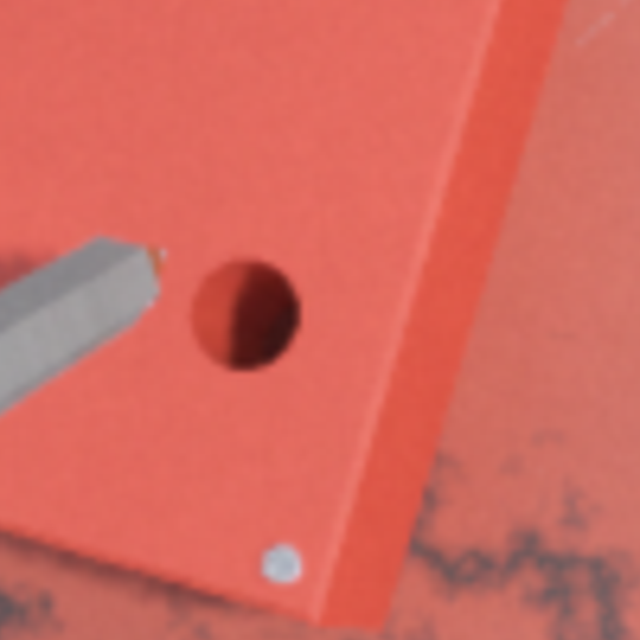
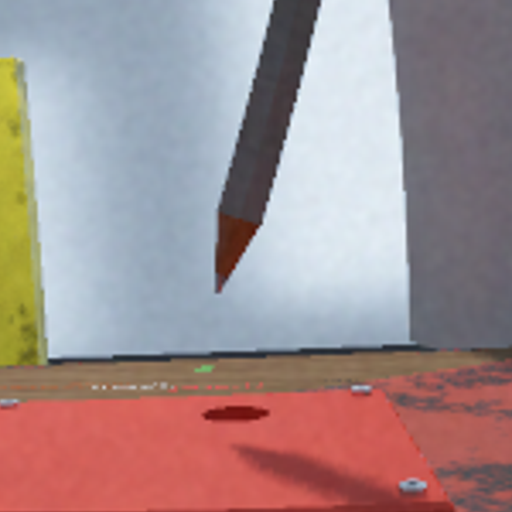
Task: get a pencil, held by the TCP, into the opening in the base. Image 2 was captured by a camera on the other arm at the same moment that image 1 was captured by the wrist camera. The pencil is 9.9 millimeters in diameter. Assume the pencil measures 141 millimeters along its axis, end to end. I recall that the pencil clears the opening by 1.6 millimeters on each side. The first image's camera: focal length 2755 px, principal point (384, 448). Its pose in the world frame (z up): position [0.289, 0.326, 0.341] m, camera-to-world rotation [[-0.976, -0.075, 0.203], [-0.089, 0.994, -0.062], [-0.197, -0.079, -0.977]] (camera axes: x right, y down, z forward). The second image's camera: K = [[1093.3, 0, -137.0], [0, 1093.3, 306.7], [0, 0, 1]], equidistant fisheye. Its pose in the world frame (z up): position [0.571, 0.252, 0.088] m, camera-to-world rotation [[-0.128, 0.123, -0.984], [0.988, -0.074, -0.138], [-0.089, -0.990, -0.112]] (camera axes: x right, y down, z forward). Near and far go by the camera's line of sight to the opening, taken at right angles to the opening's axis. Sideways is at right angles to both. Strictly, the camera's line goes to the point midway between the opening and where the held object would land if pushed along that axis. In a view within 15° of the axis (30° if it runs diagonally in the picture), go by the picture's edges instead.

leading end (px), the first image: (161, 252)
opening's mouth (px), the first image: (245, 315)
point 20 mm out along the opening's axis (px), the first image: (199, 291)
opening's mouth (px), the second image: (235, 414)
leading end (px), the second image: (216, 293)
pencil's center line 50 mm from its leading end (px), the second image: (289, 31)
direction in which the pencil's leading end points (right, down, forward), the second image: [-0.25, 0.95, 0.19]
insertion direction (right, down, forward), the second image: [0.09, 0.99, 0.11]
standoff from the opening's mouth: 24 mm
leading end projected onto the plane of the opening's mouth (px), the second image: (221, 419)
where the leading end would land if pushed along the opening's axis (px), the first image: (219, 283)
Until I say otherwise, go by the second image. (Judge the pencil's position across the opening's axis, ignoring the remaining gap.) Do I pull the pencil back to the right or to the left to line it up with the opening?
right
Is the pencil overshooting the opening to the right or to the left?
left
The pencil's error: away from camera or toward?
Toward the camera.
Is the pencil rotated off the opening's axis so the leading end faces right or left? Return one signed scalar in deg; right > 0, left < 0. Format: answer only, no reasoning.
-20
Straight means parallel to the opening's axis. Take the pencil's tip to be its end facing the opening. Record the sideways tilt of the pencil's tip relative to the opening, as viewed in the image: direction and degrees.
Left, 20°
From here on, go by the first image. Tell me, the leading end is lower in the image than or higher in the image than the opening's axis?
higher
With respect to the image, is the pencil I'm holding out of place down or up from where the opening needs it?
up
